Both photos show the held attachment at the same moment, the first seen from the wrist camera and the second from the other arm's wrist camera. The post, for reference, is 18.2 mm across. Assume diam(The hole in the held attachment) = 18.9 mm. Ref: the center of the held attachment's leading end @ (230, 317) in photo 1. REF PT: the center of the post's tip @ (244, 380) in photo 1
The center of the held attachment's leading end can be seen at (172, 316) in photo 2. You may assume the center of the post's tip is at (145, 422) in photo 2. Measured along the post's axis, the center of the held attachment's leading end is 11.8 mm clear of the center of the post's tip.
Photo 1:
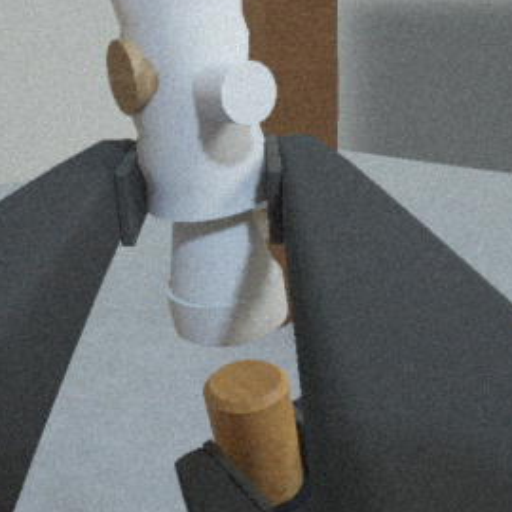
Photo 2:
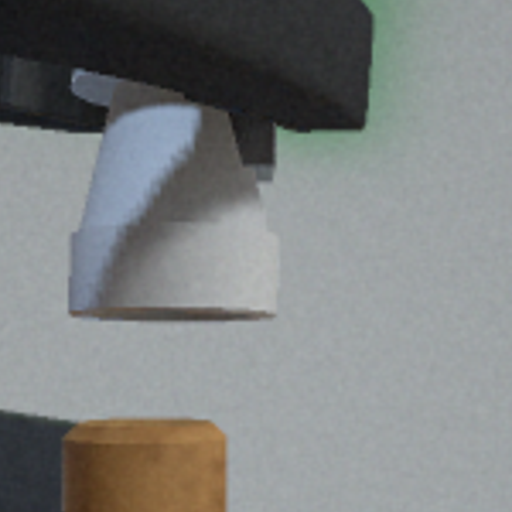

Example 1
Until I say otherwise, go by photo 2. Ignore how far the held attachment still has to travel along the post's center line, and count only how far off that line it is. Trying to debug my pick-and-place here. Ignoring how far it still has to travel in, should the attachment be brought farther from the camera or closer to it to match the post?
Closer
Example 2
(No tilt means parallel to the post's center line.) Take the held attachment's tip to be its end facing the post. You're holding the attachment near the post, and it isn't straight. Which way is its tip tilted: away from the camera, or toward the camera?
toward
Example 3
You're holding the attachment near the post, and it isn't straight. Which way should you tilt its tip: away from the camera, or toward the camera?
away
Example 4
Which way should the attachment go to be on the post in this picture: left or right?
left
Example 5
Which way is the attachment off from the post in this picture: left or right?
right
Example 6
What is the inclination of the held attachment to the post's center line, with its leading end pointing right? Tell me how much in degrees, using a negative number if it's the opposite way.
-0.5
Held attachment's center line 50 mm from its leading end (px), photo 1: (190, 84)
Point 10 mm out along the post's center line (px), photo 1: (237, 341)
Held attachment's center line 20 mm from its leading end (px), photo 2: (174, 147)
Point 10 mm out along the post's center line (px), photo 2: (144, 331)
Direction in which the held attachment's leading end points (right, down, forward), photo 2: [-0.01, 1.00, 0.05]
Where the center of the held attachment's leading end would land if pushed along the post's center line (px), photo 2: (173, 418)
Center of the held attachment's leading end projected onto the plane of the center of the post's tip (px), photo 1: (238, 361)
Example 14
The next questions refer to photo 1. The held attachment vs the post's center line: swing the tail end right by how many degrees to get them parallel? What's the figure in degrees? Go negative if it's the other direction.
0.6
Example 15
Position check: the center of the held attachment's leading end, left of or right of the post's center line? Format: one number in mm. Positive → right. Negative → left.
-0.5
